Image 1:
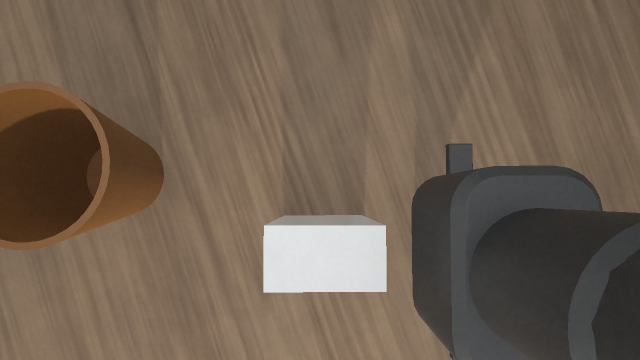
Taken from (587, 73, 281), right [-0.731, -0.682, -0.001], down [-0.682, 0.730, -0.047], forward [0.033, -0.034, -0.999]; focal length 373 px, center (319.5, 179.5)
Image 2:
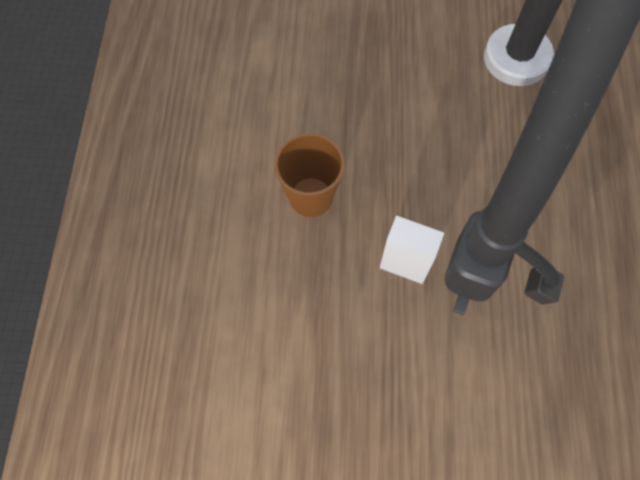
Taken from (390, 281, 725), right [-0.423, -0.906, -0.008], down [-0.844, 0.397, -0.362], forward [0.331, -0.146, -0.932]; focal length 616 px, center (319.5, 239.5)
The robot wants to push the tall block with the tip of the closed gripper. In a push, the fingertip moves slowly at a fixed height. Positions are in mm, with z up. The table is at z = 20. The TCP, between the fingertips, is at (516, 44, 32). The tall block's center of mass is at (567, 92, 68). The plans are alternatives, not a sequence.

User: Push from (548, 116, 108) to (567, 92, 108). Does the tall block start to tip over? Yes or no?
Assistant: Yes

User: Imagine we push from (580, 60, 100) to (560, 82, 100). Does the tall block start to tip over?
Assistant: Yes

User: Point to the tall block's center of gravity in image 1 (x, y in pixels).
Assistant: (323, 244)
